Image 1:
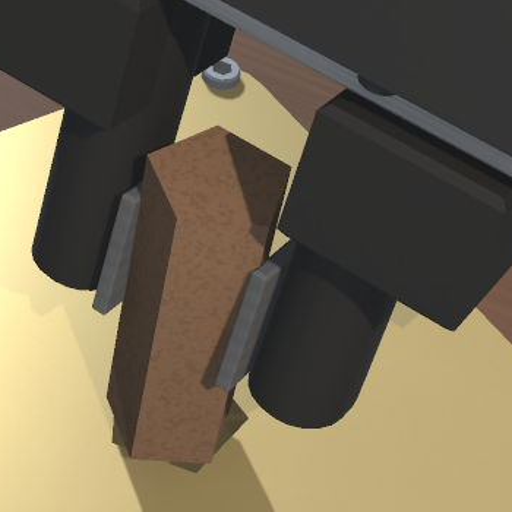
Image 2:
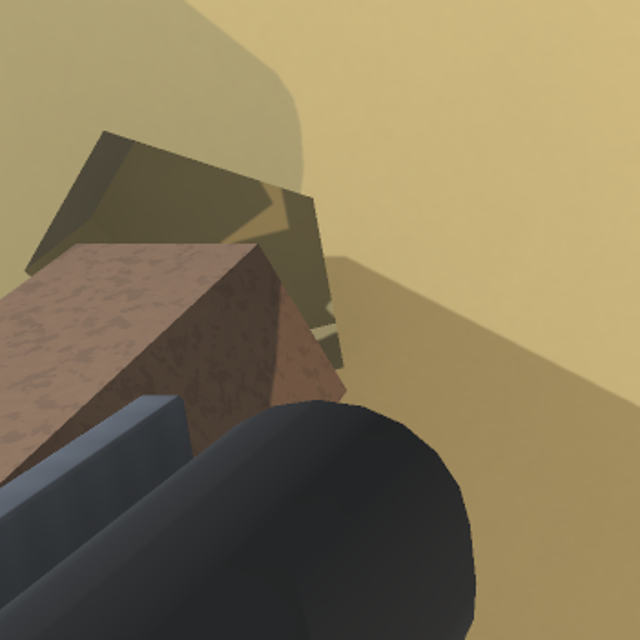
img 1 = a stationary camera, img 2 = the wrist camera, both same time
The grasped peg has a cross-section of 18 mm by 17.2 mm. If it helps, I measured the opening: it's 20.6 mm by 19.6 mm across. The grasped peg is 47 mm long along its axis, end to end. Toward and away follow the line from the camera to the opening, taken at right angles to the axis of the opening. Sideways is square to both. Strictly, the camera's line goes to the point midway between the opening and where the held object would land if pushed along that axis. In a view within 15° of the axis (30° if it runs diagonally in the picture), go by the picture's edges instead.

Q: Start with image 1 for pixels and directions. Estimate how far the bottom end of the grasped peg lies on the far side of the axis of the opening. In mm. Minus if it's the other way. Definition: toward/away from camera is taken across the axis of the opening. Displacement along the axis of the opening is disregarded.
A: -4

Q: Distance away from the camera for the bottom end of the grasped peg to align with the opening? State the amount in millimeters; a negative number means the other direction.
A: 4

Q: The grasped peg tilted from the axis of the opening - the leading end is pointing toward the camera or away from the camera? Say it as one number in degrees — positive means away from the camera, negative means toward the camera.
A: -2

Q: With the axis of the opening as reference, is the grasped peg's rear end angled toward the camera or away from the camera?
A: Away

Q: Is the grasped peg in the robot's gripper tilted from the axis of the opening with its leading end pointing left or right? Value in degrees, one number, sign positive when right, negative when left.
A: -1

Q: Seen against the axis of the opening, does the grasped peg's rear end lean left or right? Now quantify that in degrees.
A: Right, 1°

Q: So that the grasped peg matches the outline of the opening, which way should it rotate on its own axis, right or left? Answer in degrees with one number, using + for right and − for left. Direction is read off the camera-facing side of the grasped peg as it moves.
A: -21

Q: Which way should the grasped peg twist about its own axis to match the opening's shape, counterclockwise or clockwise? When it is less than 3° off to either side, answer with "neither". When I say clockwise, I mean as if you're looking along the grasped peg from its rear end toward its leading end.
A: Clockwise

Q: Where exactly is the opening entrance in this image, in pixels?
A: (175, 411)

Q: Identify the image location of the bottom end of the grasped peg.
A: (169, 416)

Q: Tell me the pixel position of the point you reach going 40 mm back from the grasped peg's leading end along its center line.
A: (211, 219)

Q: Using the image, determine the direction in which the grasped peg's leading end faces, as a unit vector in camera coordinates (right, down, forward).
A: [-0.17, 0.72, 0.67]

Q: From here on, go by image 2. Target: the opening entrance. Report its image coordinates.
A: (193, 279)

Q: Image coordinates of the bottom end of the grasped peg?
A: (197, 351)

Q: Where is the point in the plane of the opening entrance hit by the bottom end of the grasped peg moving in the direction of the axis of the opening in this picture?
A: (222, 324)

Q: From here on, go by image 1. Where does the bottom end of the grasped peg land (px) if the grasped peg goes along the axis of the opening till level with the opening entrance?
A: (167, 430)
